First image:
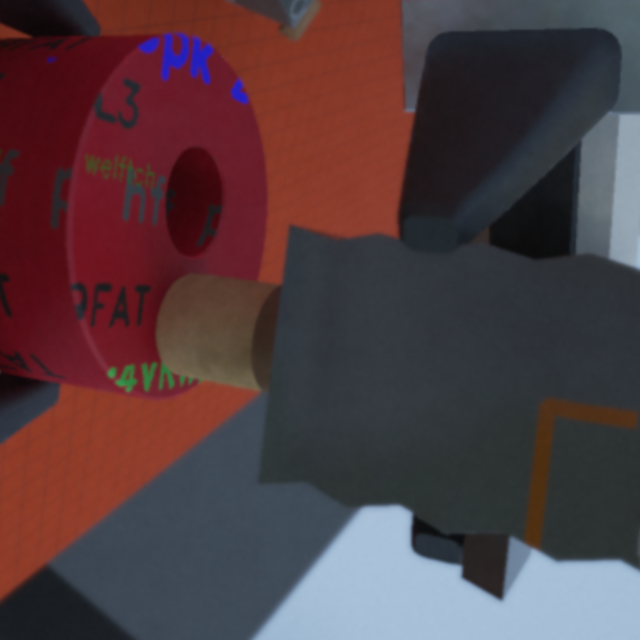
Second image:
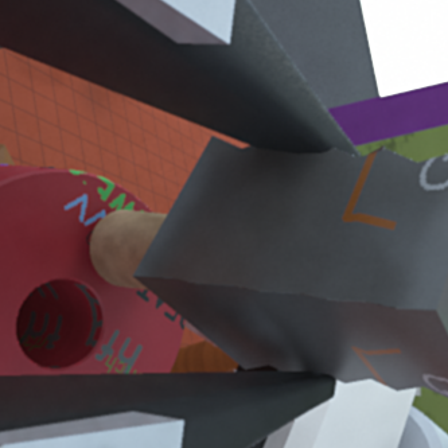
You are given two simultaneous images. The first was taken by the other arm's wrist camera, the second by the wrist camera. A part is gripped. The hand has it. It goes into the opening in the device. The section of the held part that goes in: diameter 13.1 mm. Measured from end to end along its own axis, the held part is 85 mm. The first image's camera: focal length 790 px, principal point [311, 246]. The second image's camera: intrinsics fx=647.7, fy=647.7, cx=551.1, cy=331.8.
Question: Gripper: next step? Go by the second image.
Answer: Tilt the part's rear end 3 deg closer to the camera, pivoting on its tip. Move the part 13.6 mm down in the image and 7.9 mm closer to the camera. Then slide it straight in.
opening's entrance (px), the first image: [197, 202]
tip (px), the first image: [185, 323]
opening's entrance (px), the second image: [63, 324]
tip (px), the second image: [121, 248]
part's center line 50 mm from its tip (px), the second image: [395, 279]
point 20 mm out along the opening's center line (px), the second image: [169, 338]
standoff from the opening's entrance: 0.8 mm
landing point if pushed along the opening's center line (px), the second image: [117, 247]
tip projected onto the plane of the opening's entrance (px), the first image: [180, 322]
